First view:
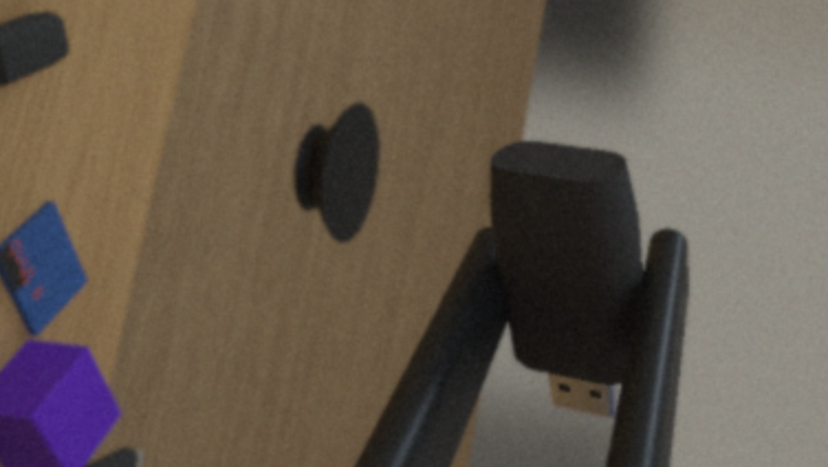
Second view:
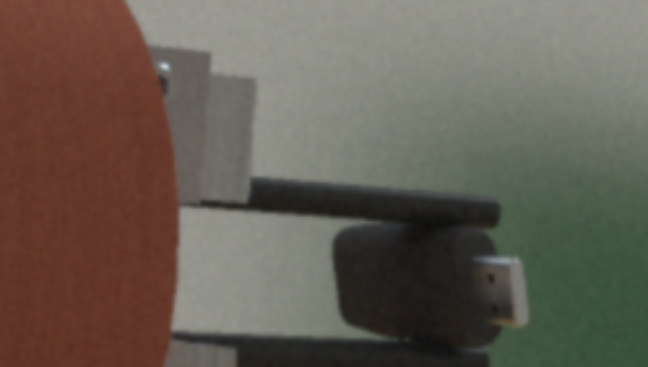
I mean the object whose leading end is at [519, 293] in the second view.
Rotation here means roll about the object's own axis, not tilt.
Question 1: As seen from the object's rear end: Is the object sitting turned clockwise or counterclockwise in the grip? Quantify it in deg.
Clockwise, 16°

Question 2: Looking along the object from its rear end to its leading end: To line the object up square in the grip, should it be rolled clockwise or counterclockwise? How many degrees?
Counterclockwise, 16°

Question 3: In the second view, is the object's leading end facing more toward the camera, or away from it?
Toward
